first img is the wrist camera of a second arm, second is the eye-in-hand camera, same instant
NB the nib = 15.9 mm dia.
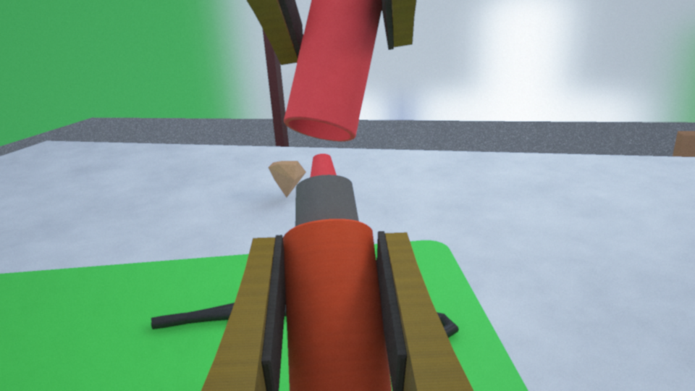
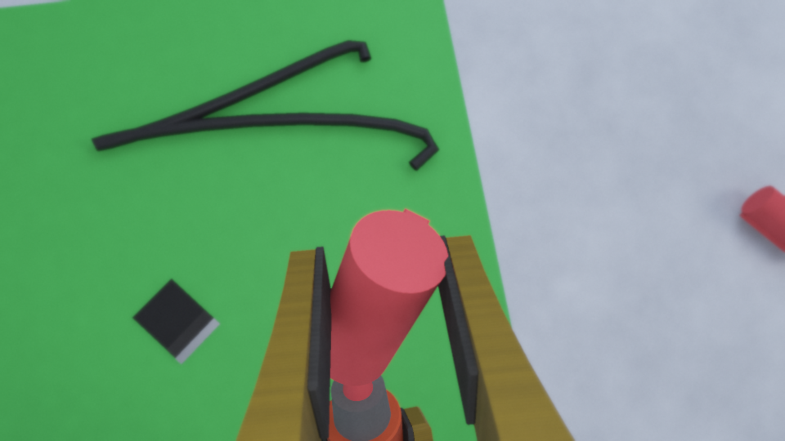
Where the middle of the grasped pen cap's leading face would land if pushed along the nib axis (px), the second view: (354, 368)
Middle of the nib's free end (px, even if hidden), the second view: (354, 368)
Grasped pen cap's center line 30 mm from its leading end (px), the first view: (342, 26)
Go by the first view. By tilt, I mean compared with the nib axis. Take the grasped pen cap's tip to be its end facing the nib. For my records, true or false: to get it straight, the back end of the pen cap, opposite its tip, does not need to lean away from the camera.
False
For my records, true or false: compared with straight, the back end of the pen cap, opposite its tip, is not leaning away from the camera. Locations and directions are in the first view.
True
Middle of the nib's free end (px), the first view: (321, 157)
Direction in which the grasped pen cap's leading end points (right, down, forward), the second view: [-0.27, 0.64, 0.72]
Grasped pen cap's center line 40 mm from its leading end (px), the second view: (398, 252)
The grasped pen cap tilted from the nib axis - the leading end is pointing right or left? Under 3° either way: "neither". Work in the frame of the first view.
Left
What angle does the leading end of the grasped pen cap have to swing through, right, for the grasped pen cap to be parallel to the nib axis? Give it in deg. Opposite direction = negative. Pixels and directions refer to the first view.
16
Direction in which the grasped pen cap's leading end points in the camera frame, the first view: [-0.20, 0.97, -0.13]
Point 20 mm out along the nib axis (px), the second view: (346, 313)
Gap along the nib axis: 0.008 m
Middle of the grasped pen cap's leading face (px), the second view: (351, 348)
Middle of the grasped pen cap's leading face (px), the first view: (319, 130)
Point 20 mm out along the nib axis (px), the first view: (316, 93)
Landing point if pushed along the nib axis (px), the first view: (321, 157)
